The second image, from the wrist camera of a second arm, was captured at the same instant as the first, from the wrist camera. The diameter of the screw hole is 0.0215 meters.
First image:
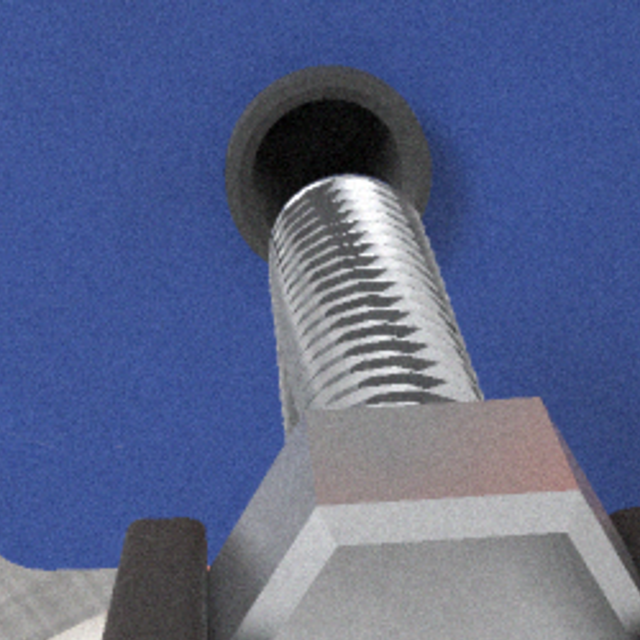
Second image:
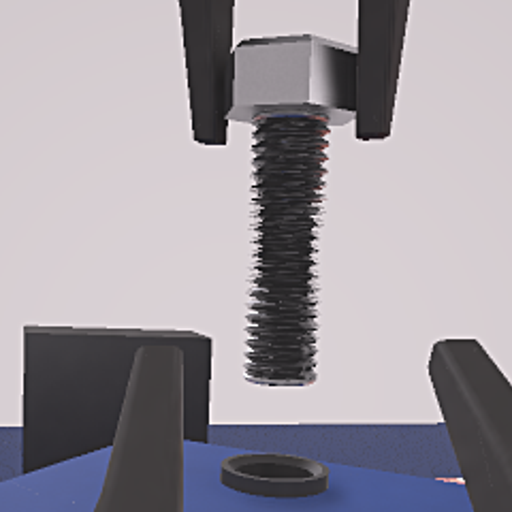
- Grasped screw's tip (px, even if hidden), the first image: (345, 248)
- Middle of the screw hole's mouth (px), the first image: (328, 181)
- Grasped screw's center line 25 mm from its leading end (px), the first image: (366, 340)
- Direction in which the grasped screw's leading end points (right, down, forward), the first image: [-0.05, -0.62, 0.78]
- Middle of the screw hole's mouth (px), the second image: (274, 466)
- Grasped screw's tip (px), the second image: (279, 379)
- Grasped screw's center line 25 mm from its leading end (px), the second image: (283, 283)
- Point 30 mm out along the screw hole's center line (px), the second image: (281, 354)
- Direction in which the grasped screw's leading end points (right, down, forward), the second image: [-0.03, 0.98, 0.19]
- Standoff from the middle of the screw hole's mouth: 23.5 mm
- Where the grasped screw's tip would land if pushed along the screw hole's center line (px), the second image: (274, 466)
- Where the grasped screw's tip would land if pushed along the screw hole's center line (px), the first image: (329, 188)
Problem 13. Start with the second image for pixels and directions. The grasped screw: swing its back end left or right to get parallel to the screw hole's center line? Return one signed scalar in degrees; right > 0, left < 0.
+1
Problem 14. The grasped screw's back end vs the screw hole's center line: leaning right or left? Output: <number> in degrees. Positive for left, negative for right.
+1
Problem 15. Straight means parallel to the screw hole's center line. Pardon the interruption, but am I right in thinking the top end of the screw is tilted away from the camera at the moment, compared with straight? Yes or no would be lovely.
No
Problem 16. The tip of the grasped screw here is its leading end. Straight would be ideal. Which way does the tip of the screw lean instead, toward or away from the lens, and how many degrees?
Away from the lens, 3°
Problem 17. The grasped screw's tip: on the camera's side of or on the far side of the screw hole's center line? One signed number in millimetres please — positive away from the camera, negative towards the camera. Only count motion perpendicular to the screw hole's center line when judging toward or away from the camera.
-0.9
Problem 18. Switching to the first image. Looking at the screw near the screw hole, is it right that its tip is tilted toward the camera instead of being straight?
Yes
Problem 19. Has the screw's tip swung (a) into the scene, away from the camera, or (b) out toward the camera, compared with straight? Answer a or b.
b
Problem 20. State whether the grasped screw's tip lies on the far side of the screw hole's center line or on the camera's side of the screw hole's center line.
Far side
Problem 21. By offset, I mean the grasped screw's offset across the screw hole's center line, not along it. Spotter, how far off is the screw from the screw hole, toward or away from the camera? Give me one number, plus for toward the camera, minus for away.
-0.9 mm
